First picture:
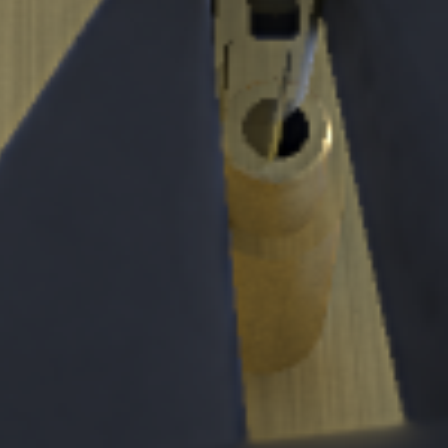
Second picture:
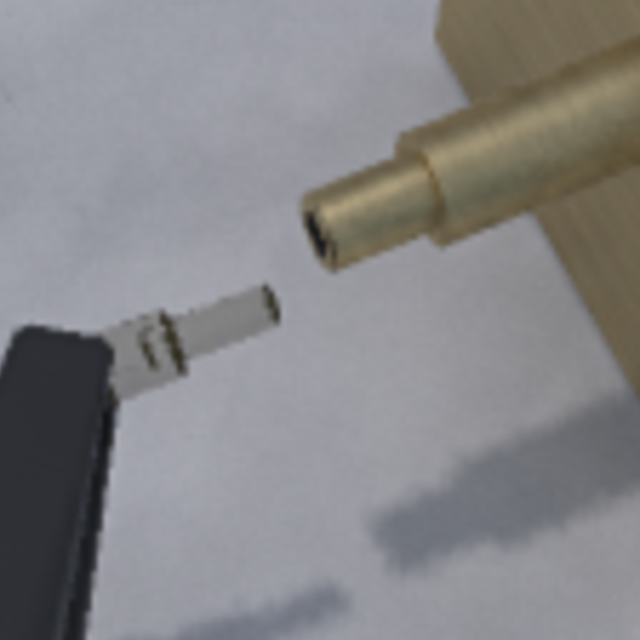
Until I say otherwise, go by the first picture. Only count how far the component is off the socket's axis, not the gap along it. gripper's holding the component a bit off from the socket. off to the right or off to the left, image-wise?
to the left
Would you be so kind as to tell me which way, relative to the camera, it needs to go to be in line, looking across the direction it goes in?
Away from the camera
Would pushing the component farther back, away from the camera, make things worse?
No
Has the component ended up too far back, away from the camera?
No
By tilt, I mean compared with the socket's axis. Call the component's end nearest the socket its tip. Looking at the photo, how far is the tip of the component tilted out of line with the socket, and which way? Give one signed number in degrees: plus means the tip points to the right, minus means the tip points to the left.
-1.9°
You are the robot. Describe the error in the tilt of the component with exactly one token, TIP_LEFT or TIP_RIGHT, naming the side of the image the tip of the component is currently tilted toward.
TIP_LEFT
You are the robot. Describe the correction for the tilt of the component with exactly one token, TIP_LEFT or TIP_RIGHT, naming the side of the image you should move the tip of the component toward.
TIP_RIGHT
